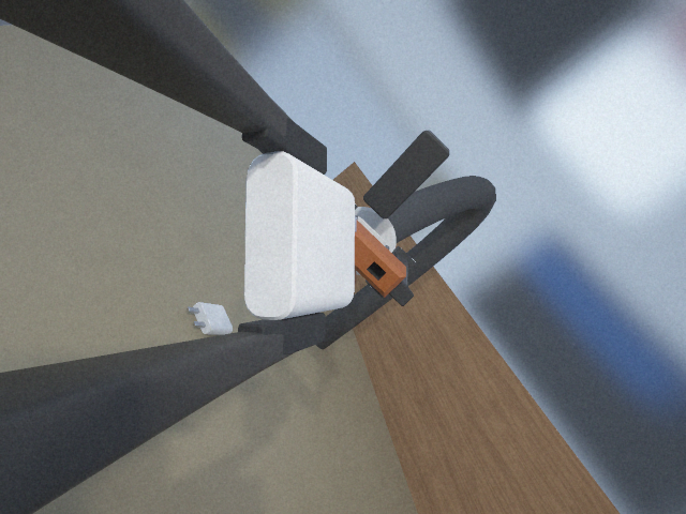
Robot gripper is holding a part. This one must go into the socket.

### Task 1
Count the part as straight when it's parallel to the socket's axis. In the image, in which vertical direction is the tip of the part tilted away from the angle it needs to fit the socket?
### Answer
Down

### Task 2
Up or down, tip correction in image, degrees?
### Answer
Up 13°

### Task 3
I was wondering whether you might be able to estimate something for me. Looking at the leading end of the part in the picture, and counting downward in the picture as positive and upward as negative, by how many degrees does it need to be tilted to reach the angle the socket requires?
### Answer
-13°

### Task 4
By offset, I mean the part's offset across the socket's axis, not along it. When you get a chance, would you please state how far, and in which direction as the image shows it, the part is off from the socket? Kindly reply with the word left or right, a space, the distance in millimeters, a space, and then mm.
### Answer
left 2 mm

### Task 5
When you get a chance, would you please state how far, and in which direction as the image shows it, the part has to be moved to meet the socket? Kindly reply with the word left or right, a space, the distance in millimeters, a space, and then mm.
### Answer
right 2 mm

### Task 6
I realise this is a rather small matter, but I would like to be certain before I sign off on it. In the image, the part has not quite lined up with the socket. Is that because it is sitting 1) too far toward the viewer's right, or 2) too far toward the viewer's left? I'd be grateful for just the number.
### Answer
2

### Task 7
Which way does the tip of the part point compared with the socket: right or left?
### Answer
Right

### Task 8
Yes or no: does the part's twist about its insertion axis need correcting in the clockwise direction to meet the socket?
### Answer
No

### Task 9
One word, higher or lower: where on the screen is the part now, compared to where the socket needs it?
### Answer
higher

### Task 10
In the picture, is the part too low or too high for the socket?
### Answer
It's too high in the picture.

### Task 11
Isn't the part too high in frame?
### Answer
Yes
